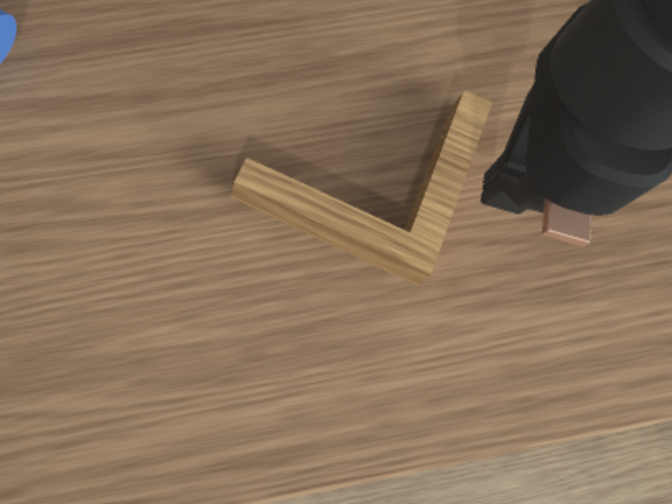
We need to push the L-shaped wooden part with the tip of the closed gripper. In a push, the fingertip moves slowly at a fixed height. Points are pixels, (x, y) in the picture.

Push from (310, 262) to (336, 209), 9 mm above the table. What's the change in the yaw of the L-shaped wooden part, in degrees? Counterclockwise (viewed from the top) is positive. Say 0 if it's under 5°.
-10
